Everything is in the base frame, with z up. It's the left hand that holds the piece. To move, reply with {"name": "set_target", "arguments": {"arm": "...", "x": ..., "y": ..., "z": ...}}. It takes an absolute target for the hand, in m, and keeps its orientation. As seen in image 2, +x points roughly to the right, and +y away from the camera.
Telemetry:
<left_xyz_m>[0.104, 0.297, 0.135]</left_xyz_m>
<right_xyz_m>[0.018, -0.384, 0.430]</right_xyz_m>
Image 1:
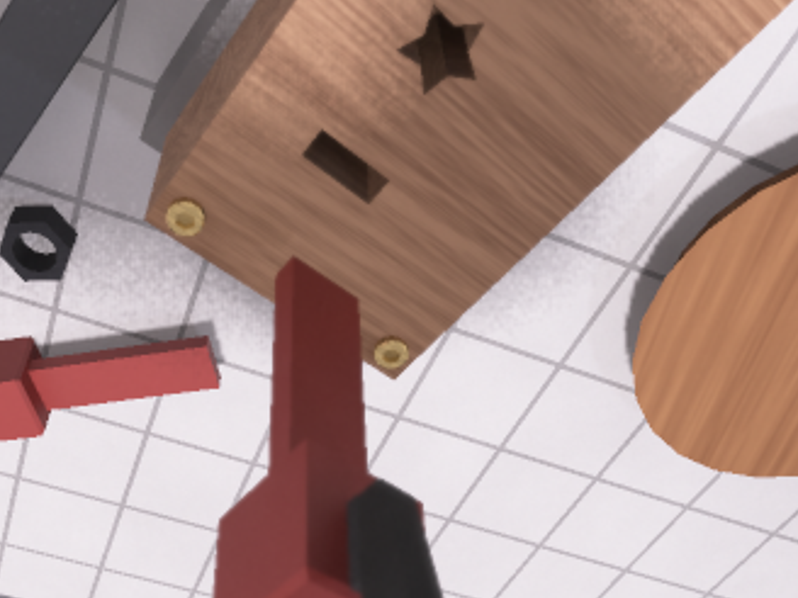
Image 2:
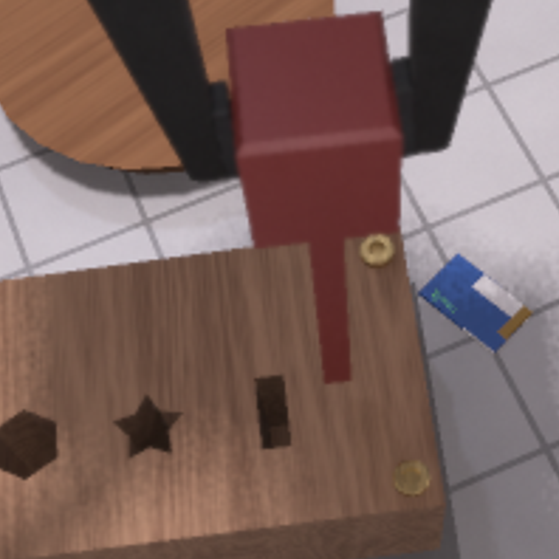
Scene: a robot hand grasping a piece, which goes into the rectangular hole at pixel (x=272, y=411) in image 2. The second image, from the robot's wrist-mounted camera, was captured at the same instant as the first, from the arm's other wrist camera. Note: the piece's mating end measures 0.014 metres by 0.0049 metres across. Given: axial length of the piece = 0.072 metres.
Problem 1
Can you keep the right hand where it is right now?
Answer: {"name": "set_target", "arguments": {"arm": "right", "x": 0.018, "y": -0.384, "z": 0.430}}
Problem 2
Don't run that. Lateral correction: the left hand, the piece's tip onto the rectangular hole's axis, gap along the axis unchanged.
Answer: {"name": "set_target", "arguments": {"arm": "left", "x": 0.091, "y": 0.293, "z": 0.135}}
